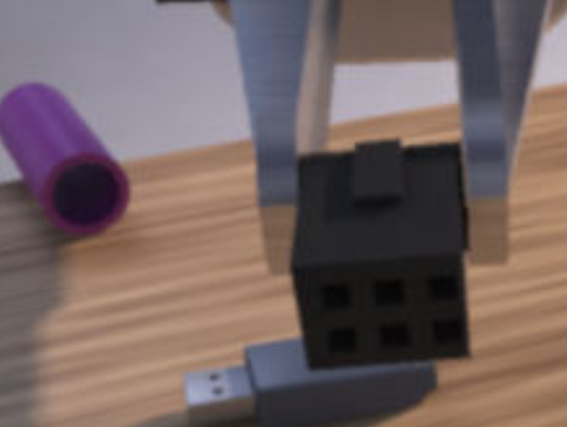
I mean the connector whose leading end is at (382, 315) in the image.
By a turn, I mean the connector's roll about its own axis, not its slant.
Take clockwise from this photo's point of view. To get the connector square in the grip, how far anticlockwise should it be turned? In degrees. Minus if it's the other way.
-3
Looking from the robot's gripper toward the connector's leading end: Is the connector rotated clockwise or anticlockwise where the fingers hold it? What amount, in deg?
Clockwise, 3°
